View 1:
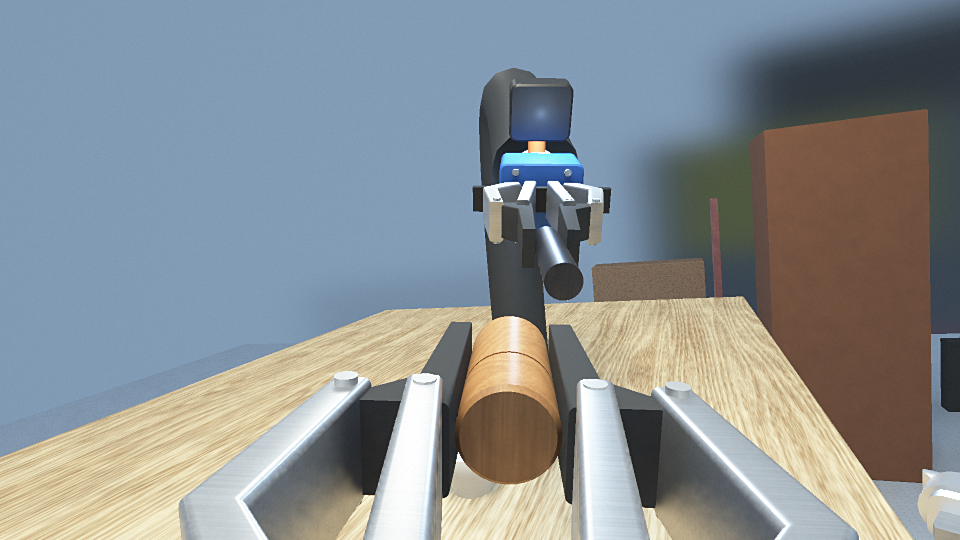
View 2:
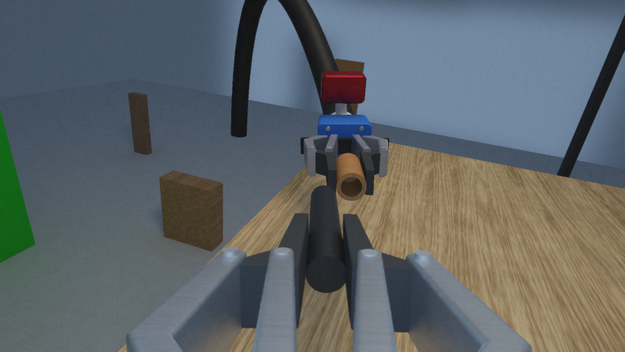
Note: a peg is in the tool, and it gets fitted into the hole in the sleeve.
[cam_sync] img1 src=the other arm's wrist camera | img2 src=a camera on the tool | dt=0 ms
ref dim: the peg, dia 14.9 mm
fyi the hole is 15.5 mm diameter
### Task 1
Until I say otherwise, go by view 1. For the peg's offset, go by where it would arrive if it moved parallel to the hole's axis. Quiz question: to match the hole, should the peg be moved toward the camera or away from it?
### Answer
Away from it
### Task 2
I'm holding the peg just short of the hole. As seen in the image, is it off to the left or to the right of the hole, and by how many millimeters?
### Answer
To the right, 21.9 mm
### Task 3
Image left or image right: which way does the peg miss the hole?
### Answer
Image right
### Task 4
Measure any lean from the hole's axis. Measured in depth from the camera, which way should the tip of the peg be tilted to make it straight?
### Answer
Toward the camera
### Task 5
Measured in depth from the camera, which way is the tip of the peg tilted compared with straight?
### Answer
Away from the camera
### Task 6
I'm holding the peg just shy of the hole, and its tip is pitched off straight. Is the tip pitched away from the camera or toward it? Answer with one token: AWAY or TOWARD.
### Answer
AWAY
